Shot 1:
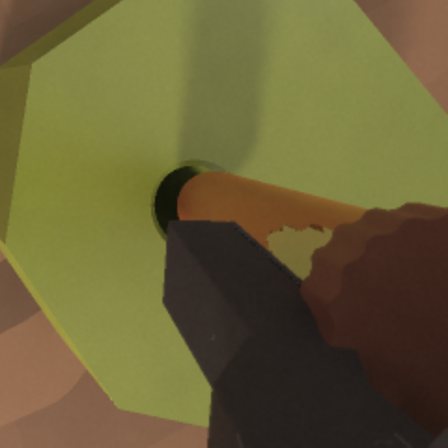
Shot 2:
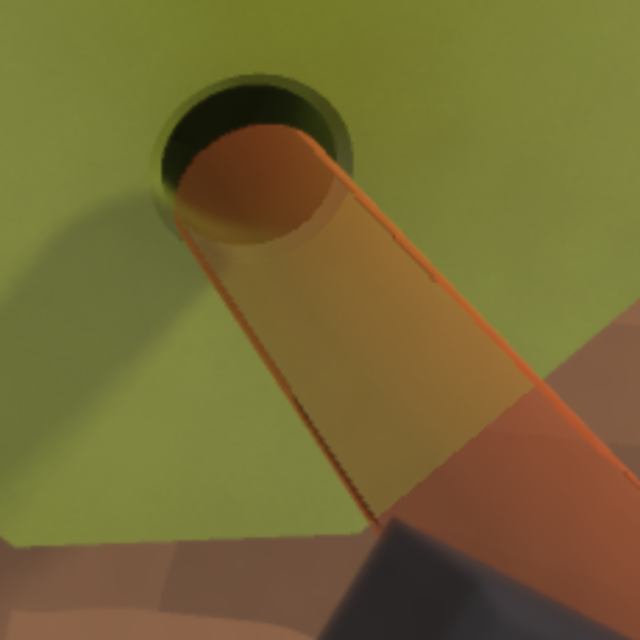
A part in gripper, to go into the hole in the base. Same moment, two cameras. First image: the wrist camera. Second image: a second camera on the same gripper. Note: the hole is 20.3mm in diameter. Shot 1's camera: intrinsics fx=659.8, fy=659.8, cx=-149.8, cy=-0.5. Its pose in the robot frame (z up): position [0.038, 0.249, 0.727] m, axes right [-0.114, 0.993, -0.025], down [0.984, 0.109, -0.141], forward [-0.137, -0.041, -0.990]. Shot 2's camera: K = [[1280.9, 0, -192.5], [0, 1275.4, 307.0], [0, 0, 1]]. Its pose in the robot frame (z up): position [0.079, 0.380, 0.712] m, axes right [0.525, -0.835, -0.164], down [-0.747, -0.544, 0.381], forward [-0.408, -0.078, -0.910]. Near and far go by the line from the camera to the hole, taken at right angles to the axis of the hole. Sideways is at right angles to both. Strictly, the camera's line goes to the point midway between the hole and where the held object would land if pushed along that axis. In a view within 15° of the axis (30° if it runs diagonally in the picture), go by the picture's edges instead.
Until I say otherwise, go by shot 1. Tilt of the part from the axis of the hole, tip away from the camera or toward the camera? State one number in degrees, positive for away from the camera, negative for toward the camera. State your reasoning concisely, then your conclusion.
Tip at (218, 210)
50 mm back along its center line: (280, 243)
If it were straight, that would be at (383, 265)
The difference has a component of 95.5 px toward the camera
At about 6.51 px/mm, that's 95.5 / 6.51 = 14.7 mm
Its tail end leans asin(14.7 / 50) = 17° that way, so its tip points away from the camera
Answer: 17
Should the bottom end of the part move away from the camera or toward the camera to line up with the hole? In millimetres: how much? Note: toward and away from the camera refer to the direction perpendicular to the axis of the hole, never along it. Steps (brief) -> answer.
Shot 1: tip at (218, 210), hole at (198, 208)
Shot 2: tip at (248, 192), hole at (249, 170)
Let g be the gap along the axis, d the offset away from shot 1's camera, and s the offset downward in shot 1
s ≈ -1.1 mm
In shot 1 it looks 4.0 mm out along the axis: 0.45 g + 0.89 d + 0.01 s = 4.0
In shot 2 it looks 2.1 mm out along the axis: 0.32 g - 0.92 d - 0.22 s = 2.1
Solving: g = 7.6 mm, d = 0.6 mm
Answer: 0.6 mm toward
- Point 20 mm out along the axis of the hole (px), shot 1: (244, 224)
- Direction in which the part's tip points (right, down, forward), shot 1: [0.32, 0.19, 0.93]
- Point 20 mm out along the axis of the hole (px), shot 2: (277, 223)
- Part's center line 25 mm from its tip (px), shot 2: (341, 309)
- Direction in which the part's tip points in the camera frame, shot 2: [-0.08, -0.54, 0.84]
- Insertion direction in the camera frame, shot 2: [0.16, -0.38, 0.91]
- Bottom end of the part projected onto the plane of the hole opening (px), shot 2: (238, 173)
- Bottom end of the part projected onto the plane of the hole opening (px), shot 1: (202, 204)
